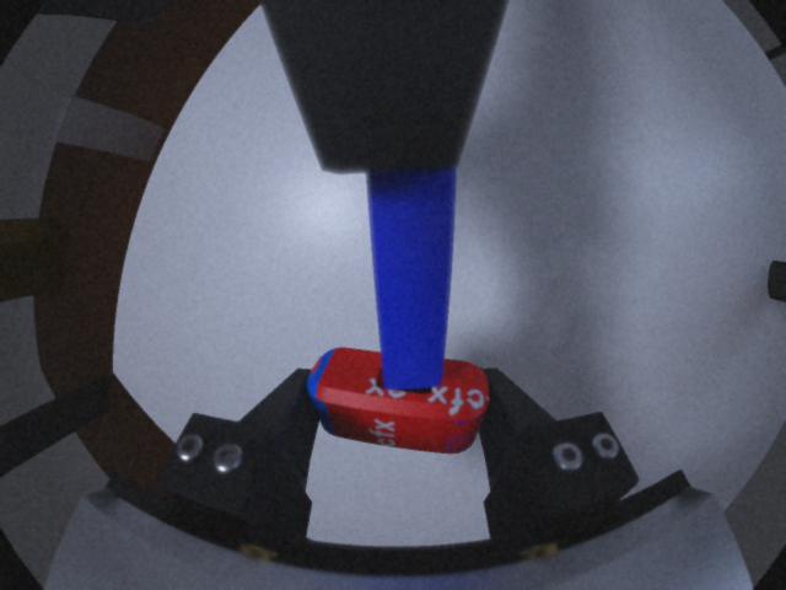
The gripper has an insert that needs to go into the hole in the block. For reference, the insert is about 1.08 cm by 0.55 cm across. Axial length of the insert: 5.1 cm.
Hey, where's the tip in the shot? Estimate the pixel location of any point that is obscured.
(412, 379)

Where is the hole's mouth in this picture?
(404, 379)

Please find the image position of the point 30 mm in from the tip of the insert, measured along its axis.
(411, 228)

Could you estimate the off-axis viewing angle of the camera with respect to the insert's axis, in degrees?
40.8°

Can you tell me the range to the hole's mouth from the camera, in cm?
6.3 cm

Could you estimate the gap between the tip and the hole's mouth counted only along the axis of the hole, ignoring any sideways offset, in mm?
5.3 mm

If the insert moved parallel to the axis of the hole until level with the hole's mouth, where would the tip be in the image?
(411, 395)

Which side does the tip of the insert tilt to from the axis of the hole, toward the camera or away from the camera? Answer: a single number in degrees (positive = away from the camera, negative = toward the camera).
+0.6

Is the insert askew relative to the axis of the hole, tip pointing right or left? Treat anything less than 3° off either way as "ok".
ok

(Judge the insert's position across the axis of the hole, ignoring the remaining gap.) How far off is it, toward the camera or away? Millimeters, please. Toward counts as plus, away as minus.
+4.6 mm

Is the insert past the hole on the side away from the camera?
No

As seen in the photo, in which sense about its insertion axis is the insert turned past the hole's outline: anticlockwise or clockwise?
anticlockwise

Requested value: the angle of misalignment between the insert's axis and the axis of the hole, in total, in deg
1.2°

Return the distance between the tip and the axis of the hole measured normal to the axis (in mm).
4.9 mm
